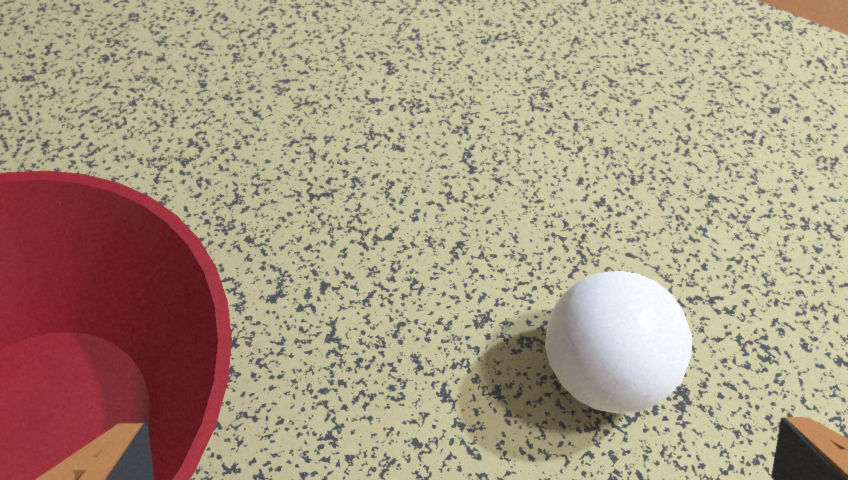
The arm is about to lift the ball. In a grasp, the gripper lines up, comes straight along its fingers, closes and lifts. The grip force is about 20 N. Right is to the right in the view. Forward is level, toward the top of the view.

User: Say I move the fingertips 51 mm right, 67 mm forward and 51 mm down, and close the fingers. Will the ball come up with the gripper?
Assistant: No.

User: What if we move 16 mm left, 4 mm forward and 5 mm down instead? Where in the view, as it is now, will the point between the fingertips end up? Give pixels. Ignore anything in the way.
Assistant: (371, 437)

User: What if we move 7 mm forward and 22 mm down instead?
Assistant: (457, 450)

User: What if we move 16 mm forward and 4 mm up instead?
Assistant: (465, 350)

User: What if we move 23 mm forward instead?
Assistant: (462, 328)
